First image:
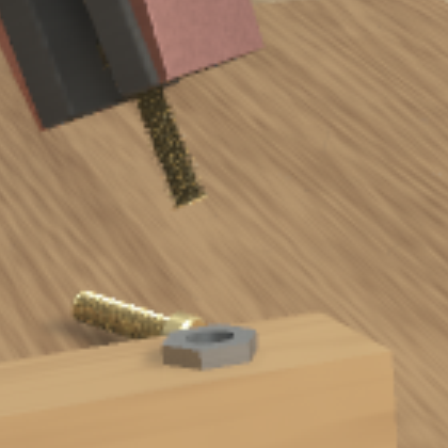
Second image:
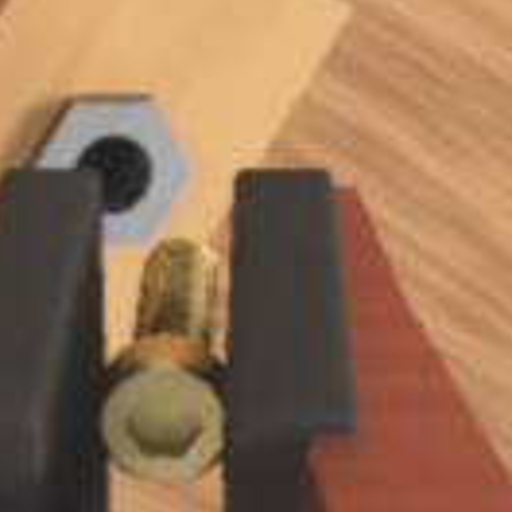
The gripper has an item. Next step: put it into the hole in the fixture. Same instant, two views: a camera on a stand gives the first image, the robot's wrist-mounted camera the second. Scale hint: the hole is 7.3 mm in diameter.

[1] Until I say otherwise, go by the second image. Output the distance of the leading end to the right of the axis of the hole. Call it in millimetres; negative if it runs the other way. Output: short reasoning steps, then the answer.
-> Leading end at [180, 270], hole at [112, 175]
Gap along the axis ≈ 20.7 mm
Pushed straight in, it lands at [112, 196]
Its miss has a component of 1.0 px to the left
Scale that way ≈ 11.01 px/mm
Offset = 1.0 / 11.01 = 0.1 mm
Answer: -0.1
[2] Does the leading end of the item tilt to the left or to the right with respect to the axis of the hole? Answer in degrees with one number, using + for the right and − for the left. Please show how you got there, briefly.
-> Leading end at [180, 270]
20 mm back along its center line: [168, 379]
If it were straight, that would be at [264, 361]
The difference has a component of 91.2 px to the left
At about 13.82 px/mm, that's 91.2 / 13.82 = 6.6 mm
Its tail end leans asin(6.6 / 20) = 19° that way, so its leading end points to the right
Answer: 19
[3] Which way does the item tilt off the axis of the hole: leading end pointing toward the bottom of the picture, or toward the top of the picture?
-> up
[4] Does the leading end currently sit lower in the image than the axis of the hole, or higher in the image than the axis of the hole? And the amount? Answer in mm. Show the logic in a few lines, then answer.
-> Leading end at [180, 270], hole at [112, 175]
Gap along the axis ≈ 20.7 mm
Pushed straight in, it lands at [112, 196]
Its miss has a component of 21.5 px toward the bottom of the picture
Scale that way ≈ 10.91 px/mm
Offset = 21.5 / 10.91 = 2.0 mm
Answer: 2.0 mm lower
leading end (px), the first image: [190, 203]
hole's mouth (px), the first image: [209, 337]
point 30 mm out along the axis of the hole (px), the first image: [194, 138]
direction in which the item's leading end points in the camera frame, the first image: [0.36, 0.93, 0.03]
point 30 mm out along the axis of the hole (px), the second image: [217, 284]
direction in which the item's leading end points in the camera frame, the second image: [0.00, -0.34, 0.94]
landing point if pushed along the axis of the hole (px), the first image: [201, 340]
